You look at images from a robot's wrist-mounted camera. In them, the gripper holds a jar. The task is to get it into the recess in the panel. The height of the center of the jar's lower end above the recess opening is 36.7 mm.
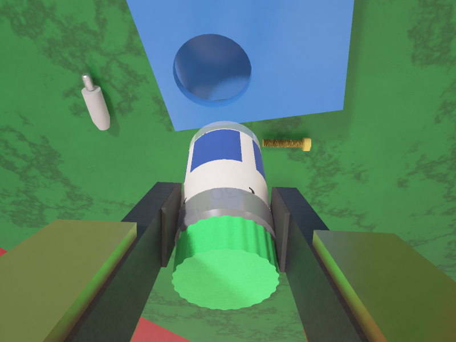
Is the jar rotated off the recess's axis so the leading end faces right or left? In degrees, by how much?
Left, 2 deg

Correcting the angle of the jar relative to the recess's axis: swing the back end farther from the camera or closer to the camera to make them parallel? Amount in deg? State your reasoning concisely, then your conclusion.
Leading end at [224, 150]
50 mm back along its center line: [225, 230]
If it were straight, that would be at [219, 241]
The difference has a component of 10.3 px closer to the camera
At about 1.57 px/mm, that's 10.3 / 1.57 = 6.6 mm
Its back end leans asin(6.6 / 50) = 8° that way, so its leading end points farther from the camera
Answer: Farther, 8 deg

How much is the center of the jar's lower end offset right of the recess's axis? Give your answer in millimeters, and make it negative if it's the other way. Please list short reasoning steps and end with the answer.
Leading end at [224, 150], recess at [212, 74]
Gap along the axis ≈ 36.7 mm
Pushed straight in, it lands at [227, 106]
Its miss has a component of 17.8 px right
Scale that way ≈ 1.86 px/mm
Offset = 17.8 / 1.86 = 9.6 mm
Answer: 9.6

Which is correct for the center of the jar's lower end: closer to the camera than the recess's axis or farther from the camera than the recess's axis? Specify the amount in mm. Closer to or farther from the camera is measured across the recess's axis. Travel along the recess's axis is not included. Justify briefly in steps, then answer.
Leading end at [224, 150], recess at [212, 74]
Gap along the axis ≈ 36.7 mm
Pushed straight in, it lands at [227, 106]
Its miss has a component of 31.0 px farther from the camera
Scale that way ≈ 1.65 px/mm
Offset = 31.0 / 1.65 = 18.8 mm
Answer: Farther, 18.8 mm
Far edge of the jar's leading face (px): [222, 174]
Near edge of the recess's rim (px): [214, 34]
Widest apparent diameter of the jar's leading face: 61 px
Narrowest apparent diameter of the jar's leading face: 51 px
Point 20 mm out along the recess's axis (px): [209, 94]
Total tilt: 8 deg
